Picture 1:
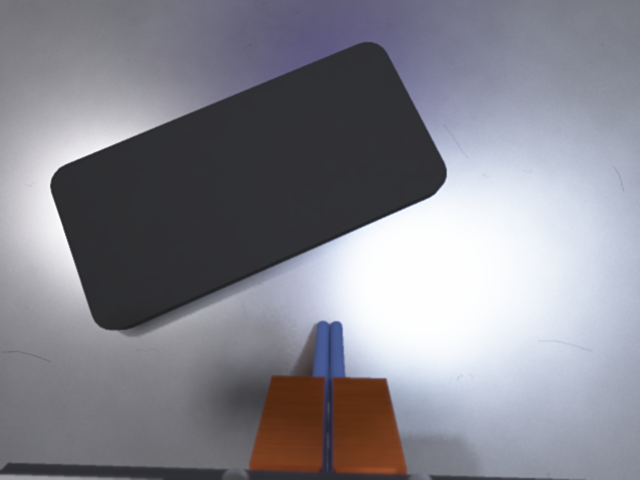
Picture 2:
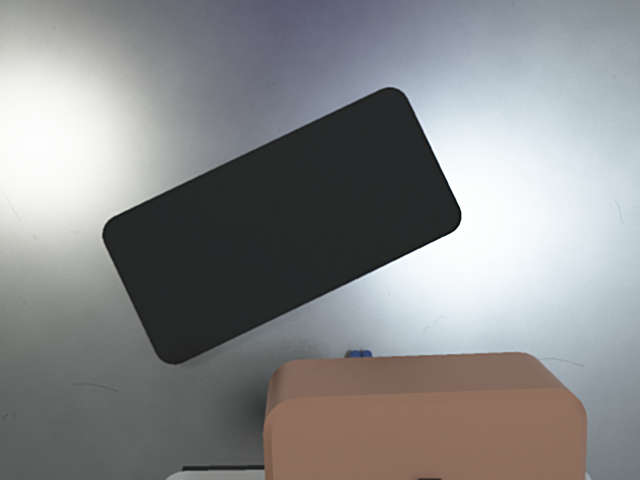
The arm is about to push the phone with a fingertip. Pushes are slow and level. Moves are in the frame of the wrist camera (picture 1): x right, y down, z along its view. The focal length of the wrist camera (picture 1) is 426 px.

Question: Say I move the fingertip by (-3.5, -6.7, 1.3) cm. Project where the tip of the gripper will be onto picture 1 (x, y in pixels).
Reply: (243, 167)

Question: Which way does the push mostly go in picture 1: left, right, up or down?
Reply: up

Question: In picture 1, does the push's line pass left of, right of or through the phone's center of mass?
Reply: Through it

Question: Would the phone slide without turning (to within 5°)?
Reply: Yes
